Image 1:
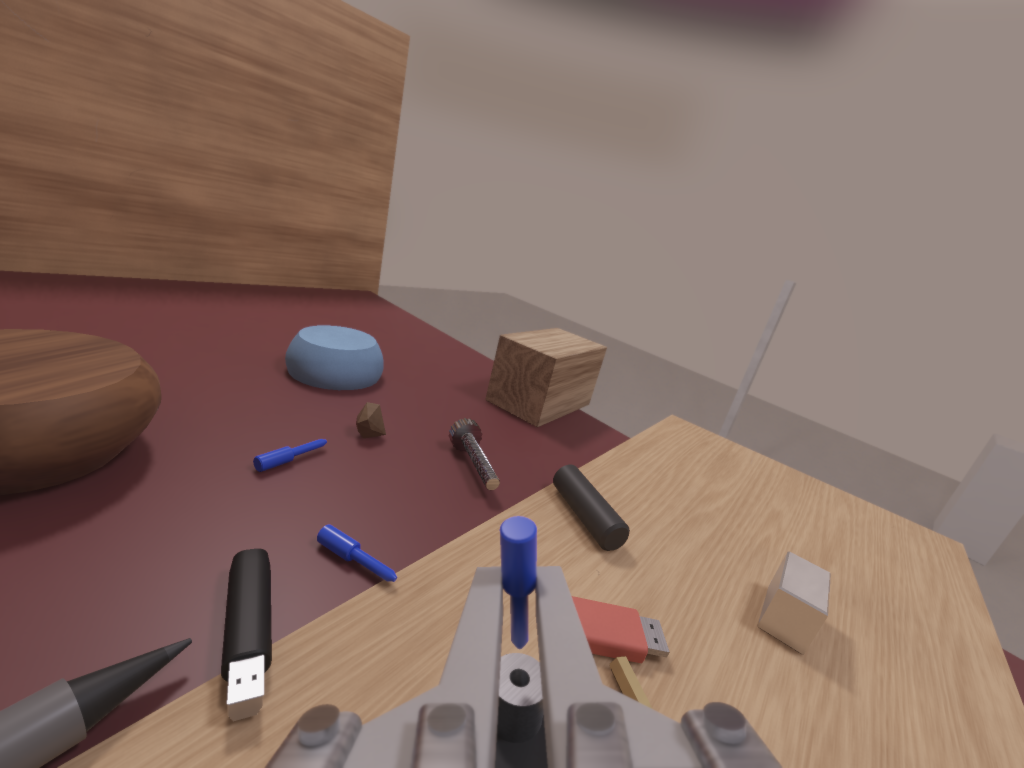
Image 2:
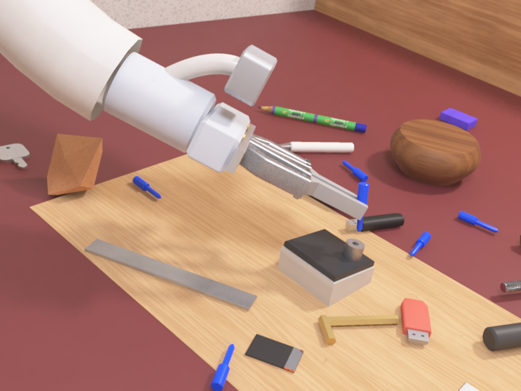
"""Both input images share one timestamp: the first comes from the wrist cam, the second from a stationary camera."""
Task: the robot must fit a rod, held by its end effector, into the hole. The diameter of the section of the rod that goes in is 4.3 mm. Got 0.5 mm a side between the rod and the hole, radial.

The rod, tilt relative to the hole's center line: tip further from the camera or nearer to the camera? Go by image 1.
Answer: further

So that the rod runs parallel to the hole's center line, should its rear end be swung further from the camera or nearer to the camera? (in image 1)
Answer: further

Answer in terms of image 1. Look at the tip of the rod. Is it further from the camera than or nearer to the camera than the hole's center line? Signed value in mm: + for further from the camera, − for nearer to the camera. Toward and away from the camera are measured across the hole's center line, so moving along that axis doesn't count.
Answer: 0

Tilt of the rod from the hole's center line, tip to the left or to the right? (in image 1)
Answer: right

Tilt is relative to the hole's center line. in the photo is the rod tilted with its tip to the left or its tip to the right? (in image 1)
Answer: right
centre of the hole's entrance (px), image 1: x=519, y=677
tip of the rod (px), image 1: x=519, y=645
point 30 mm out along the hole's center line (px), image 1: x=536, y=575
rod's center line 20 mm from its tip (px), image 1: x=519, y=586
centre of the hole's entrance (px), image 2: x=355, y=243
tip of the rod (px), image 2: x=359, y=231
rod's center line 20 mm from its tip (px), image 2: x=361, y=206
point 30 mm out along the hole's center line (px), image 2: x=366, y=208
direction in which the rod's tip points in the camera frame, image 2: [-0.05, 0.96, 0.29]
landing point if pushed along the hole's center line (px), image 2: x=355, y=242
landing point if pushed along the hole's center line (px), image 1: x=514, y=677
